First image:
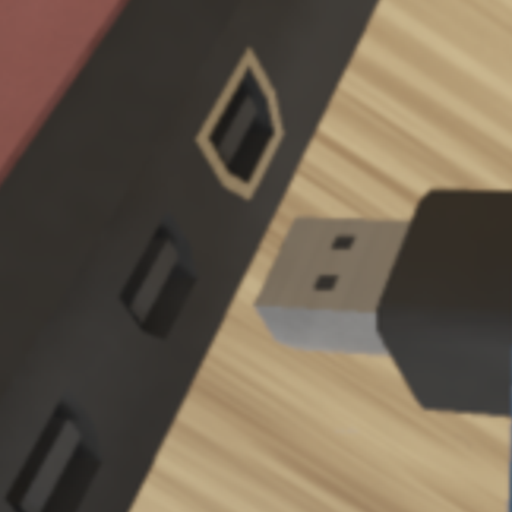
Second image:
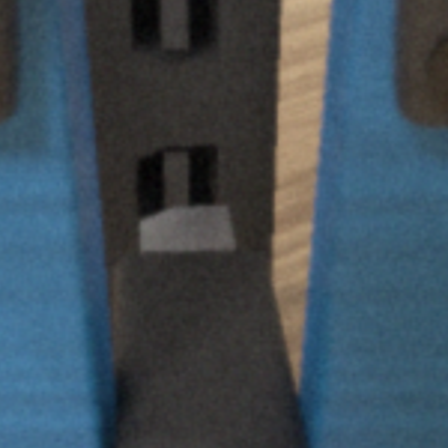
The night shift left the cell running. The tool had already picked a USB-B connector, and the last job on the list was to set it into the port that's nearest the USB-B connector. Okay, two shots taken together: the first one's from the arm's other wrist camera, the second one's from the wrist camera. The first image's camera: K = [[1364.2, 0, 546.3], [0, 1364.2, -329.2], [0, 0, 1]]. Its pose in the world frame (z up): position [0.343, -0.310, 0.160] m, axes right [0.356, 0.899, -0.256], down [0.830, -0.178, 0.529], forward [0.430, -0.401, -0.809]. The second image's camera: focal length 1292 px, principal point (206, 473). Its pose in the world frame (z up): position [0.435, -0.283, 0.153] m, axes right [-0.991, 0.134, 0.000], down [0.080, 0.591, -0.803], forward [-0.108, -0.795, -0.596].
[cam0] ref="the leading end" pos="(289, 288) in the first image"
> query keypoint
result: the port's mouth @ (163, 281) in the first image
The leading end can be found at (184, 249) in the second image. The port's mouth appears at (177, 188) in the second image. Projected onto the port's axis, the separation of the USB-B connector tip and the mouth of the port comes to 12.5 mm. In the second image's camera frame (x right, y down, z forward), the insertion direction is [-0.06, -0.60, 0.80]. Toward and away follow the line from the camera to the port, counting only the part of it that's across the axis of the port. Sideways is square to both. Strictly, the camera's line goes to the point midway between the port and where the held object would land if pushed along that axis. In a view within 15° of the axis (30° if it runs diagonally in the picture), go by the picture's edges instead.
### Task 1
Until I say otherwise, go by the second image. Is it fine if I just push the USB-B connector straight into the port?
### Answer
Yes. It's lined up and straight, so push it straight in.
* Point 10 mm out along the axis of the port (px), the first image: (264, 286)
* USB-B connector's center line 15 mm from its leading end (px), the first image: (457, 298)
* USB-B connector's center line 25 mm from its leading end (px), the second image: (202, 414)
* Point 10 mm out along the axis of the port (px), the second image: (182, 237)
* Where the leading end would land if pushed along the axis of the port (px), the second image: (177, 187)
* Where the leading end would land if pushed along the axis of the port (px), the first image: (162, 281)
